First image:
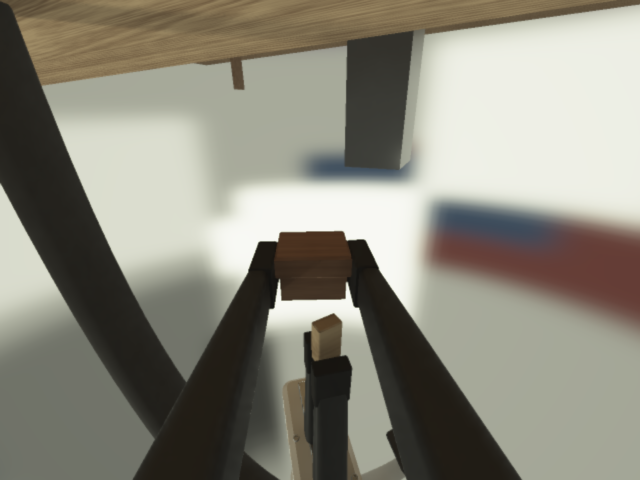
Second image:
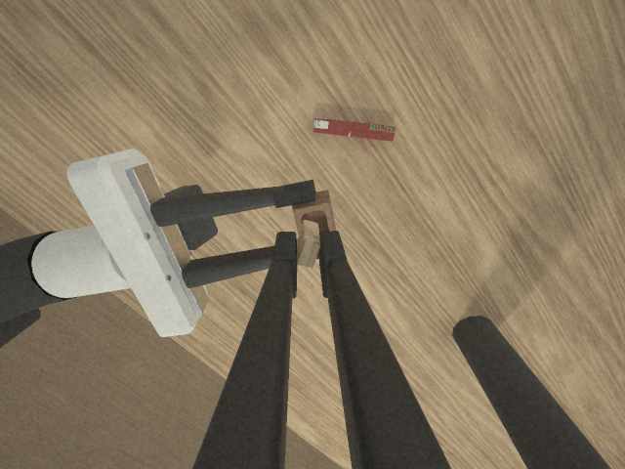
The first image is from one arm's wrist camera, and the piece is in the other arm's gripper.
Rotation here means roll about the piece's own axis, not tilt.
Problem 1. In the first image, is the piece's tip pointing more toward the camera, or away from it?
Toward
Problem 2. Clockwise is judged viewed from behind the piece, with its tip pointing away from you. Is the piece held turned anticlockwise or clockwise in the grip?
Clockwise
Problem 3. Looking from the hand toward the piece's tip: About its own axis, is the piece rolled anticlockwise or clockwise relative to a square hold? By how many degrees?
17° clockwise
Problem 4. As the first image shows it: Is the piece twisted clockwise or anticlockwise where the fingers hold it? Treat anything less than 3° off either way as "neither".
Anticlockwise
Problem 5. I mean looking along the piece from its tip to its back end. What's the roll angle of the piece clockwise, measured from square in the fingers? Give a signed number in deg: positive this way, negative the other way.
-17
